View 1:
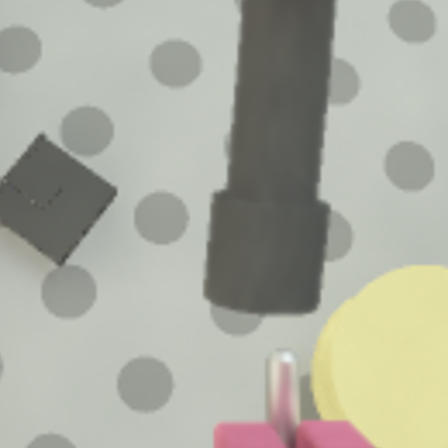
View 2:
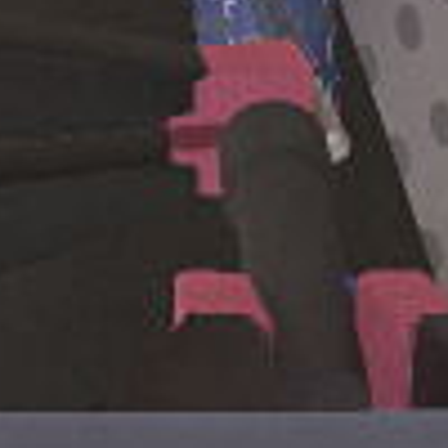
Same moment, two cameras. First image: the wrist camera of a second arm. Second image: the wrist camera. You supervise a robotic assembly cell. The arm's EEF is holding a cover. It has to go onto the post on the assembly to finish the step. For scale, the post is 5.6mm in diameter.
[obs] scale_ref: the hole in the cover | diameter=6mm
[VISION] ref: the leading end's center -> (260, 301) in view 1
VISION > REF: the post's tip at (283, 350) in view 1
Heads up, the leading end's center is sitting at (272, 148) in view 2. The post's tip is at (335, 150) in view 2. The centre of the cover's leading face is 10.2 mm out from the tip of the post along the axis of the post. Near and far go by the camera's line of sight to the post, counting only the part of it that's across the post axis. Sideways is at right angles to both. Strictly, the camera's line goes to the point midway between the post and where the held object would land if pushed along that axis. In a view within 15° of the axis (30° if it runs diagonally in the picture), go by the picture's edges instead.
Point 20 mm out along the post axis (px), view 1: (283, 225)
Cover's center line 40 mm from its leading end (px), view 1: (287, 25)
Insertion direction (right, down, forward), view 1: [0.02, 0.98, 0.22]
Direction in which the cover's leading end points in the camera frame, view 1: [-0.07, 0.96, 0.26]
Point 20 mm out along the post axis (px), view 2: (357, 200)
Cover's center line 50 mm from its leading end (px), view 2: (304, 335)
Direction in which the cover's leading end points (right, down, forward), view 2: [0.03, -0.47, 0.88]
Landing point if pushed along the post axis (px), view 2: (264, 125)
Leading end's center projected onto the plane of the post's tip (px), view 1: (260, 369)
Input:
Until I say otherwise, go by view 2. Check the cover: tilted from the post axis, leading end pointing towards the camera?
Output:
Yes
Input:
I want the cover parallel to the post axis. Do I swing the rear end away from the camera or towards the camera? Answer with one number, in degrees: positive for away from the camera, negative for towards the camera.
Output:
-4
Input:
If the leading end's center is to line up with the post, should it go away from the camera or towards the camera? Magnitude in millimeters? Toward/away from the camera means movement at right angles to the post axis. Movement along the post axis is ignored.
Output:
Away, 8.8 mm
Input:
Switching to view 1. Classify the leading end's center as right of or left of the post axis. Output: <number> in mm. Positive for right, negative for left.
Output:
-3.5
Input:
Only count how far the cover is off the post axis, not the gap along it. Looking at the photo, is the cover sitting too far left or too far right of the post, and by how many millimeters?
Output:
Too far left, 3.5 mm
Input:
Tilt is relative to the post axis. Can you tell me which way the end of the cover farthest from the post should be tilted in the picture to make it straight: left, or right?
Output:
Left
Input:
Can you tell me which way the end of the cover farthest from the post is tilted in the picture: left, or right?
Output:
Right
